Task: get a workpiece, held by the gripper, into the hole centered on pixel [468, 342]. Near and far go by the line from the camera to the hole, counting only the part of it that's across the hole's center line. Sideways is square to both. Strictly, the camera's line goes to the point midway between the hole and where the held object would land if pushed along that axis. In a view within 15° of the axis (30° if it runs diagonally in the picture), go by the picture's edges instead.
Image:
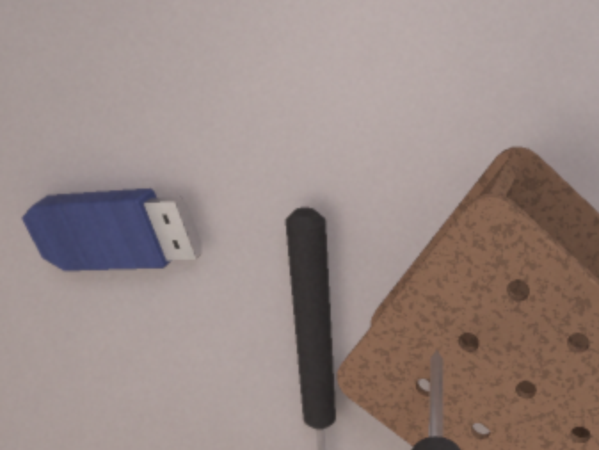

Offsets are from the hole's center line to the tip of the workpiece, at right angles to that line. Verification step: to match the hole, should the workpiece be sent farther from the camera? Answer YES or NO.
NO
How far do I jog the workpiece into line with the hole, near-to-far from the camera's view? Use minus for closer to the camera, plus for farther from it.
-2.6 mm
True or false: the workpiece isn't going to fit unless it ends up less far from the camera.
True
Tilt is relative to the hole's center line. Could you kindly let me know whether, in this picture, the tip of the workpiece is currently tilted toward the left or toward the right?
The tip is tilted toward the left.
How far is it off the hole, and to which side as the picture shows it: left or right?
5.3 mm to the left
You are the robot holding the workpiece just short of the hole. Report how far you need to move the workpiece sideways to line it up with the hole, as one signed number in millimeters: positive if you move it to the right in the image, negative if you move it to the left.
+5.3 mm
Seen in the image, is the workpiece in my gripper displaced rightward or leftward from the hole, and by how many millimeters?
Leftward, 5.3 mm
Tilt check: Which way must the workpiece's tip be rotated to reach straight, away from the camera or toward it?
The tip must be rotated 9° toward the camera.
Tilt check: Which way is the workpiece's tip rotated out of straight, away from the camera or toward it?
The tip is rotated 9° away from the camera.
